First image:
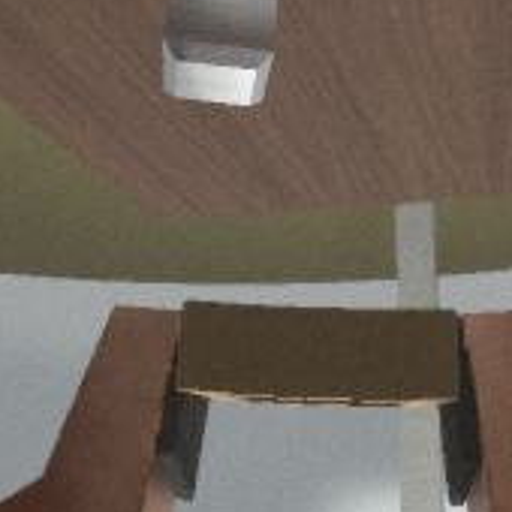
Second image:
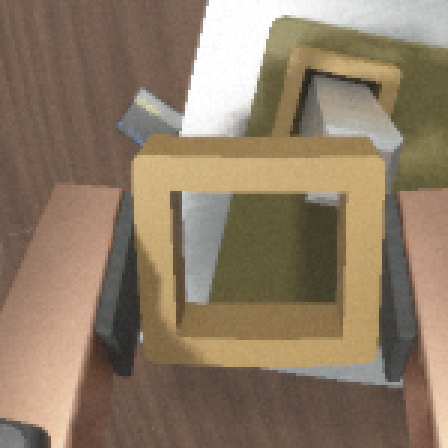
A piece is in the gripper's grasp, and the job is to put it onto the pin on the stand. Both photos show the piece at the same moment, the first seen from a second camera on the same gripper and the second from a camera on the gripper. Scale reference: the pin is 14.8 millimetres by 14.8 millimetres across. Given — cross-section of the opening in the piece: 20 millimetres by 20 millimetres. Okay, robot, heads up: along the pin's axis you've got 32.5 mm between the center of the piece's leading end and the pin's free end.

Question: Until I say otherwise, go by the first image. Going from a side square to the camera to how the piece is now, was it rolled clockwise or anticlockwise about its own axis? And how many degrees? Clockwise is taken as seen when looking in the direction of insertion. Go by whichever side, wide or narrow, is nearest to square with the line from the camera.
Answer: anticlockwise, 2.3 degrees
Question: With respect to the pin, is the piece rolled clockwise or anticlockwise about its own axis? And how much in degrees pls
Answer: anticlockwise, 12.4 degrees
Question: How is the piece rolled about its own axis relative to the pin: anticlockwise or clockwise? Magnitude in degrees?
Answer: anticlockwise, 12.4 degrees
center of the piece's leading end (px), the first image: (323, 326)
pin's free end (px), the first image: (214, 84)
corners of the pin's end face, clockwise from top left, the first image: (175, 60), (256, 70), (248, 105), (176, 97)
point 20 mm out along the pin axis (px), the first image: (200, 222)
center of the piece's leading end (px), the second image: (260, 239)
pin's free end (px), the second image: (356, 174)
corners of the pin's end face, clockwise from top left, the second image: (333, 141), (392, 152), (378, 207), (319, 196)
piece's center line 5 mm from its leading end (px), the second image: (260, 254)
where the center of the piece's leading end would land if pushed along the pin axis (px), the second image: (267, 166)
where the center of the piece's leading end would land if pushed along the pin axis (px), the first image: (326, 91)
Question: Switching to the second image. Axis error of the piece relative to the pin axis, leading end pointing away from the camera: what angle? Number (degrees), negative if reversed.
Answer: -0.4
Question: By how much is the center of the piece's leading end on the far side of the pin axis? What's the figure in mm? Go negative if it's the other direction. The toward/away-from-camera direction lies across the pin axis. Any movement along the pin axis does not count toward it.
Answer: -3.6
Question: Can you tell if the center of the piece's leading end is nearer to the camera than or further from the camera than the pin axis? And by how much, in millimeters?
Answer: nearer, 3.6 mm
